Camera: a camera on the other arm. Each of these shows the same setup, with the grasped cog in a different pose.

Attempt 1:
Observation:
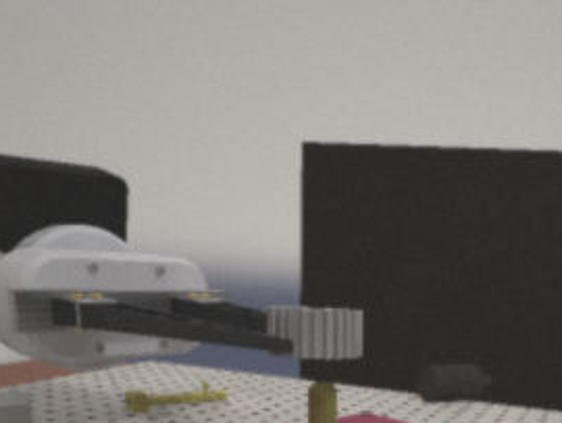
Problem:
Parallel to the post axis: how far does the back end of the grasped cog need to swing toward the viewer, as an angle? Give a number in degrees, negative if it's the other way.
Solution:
4
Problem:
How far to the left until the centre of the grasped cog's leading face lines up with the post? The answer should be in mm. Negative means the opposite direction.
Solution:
-3.4
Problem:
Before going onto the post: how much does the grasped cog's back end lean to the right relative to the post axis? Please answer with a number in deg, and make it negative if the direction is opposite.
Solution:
-1
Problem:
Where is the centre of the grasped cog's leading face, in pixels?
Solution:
(314, 354)
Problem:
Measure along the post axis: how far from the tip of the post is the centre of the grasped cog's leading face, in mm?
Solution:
11.9 mm

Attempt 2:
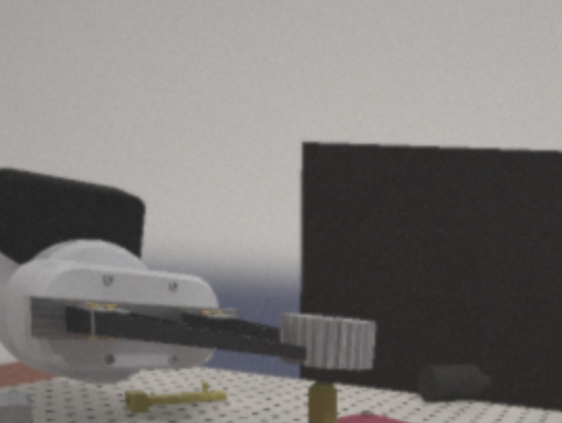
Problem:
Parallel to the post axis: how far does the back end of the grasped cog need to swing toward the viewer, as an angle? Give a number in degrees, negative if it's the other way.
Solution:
3
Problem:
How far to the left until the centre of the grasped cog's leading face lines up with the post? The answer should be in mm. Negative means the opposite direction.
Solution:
1.2
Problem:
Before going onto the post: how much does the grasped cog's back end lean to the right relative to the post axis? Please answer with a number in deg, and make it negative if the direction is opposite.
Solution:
2
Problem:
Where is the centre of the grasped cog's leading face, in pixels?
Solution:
(326, 363)
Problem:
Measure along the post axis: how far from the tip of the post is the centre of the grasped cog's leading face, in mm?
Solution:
8.5 mm

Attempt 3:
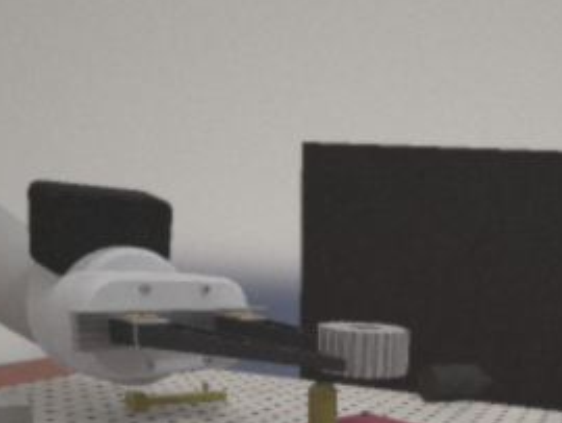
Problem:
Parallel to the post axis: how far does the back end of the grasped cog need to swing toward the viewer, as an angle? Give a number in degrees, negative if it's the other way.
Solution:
0
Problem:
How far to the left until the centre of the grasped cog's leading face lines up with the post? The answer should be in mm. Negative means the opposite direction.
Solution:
15.8
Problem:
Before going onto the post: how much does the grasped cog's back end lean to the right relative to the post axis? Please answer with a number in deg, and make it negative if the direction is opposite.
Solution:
0
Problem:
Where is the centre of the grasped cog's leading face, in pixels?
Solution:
(362, 370)
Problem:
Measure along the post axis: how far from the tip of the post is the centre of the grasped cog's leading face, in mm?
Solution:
5.0 mm

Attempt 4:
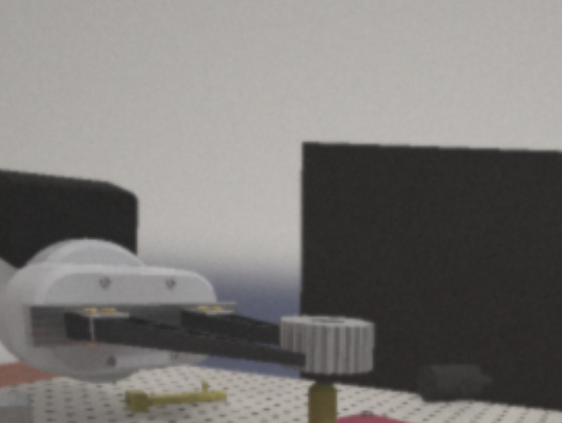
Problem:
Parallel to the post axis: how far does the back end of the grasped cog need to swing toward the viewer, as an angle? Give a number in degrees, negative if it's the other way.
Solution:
0
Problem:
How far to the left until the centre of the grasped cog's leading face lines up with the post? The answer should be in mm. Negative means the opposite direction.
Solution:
1.1
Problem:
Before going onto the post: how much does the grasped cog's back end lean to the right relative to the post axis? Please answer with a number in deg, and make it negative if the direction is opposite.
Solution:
0
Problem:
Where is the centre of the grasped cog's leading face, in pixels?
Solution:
(326, 366)
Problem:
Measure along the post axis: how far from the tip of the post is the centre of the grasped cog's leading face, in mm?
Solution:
7.4 mm

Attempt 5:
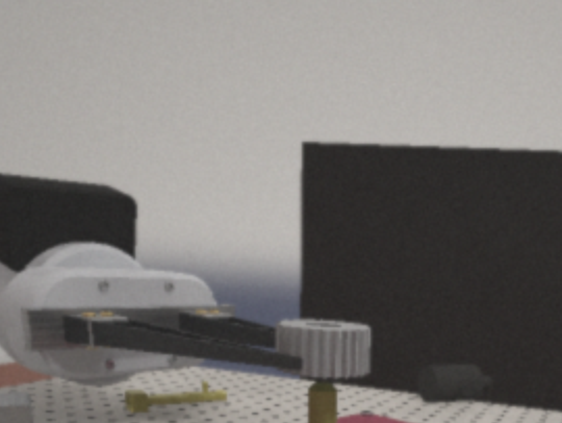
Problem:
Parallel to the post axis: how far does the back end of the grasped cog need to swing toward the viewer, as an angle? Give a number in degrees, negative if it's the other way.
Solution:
0
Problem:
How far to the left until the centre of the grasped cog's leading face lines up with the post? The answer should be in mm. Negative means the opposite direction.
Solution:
-0.1
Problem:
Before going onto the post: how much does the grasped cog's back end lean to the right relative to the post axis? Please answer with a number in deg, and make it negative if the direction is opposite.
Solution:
0
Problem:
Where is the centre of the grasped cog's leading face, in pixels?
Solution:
(322, 369)
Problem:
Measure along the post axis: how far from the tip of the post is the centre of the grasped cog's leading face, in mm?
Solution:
5.8 mm
